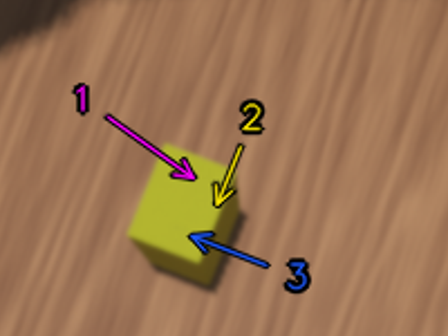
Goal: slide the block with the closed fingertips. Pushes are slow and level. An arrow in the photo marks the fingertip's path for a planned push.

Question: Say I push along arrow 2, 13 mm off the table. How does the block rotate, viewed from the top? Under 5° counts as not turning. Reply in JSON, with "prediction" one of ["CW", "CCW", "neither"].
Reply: {"prediction": "CW"}

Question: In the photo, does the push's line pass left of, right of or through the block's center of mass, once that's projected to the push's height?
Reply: Right of it

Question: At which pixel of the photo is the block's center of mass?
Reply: (188, 220)
